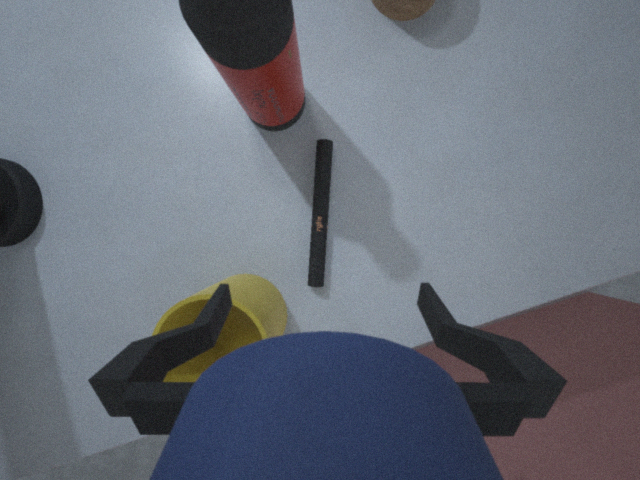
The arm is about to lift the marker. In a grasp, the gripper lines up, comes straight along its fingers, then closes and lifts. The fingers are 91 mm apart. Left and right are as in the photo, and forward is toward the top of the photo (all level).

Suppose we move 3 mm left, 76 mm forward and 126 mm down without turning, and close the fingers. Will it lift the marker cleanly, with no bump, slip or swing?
No

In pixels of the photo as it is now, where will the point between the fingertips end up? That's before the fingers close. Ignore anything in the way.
[321, 182]
